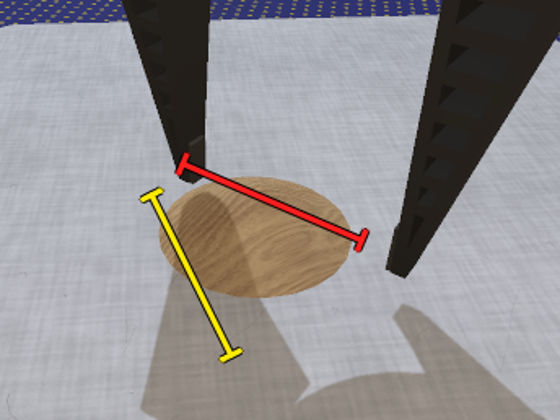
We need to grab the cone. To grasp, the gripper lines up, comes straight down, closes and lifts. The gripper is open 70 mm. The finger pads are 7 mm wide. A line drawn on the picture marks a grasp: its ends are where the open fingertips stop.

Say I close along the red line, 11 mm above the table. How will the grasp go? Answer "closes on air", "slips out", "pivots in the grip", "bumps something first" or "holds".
slips out
